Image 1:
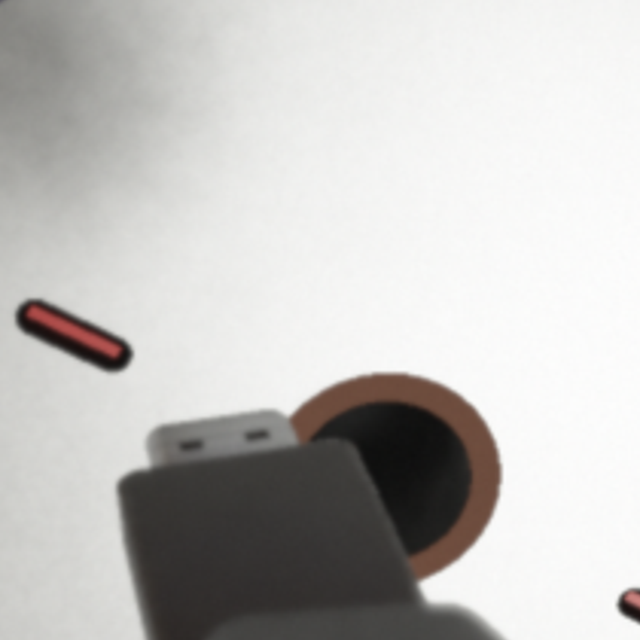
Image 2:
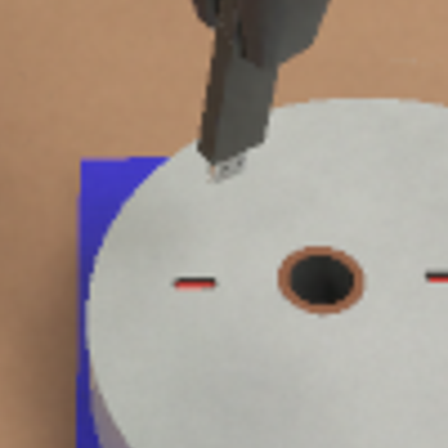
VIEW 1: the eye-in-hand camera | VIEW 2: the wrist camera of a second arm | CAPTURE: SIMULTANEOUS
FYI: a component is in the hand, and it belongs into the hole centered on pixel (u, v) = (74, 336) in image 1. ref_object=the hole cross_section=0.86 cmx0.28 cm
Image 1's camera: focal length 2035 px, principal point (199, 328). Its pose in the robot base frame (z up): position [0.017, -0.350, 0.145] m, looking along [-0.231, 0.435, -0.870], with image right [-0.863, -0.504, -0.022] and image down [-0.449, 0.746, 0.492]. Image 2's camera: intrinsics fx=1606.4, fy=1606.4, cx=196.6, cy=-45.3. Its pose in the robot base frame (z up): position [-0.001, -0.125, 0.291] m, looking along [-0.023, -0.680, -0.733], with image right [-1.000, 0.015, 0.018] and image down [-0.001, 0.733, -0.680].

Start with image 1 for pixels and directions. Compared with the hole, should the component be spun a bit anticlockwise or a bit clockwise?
clockwise
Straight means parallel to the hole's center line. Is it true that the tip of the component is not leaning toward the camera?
No
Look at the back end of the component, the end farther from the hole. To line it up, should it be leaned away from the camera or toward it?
Toward it
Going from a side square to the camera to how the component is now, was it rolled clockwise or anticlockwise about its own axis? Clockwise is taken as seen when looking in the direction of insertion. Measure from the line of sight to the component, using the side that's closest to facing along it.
clockwise
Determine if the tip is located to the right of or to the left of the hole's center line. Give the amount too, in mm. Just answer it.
right, 8.3 mm
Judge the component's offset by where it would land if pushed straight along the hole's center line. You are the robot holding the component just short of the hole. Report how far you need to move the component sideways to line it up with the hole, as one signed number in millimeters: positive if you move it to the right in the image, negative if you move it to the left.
-8.3 mm
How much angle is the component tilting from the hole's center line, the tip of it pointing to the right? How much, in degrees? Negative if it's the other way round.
-5
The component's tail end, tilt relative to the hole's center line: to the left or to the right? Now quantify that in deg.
right, 5°
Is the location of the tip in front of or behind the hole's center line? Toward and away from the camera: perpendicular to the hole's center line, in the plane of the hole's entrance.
in front
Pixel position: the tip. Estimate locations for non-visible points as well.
(216, 433)
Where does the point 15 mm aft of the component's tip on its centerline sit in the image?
(263, 568)
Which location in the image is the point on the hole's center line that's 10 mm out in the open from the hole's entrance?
(73, 395)
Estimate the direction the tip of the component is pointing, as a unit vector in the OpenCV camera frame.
[-0.15, -0.40, 0.90]
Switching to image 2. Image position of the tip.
(226, 174)
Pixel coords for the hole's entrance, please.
(194, 283)
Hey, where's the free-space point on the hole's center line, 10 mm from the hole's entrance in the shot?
(195, 248)
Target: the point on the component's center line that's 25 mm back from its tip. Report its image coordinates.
(243, 72)
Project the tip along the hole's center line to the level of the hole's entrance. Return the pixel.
(223, 256)
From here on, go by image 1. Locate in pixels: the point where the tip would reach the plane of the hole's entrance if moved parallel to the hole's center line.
(196, 292)
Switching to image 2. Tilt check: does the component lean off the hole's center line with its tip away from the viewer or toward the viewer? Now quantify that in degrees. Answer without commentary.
toward, 1°
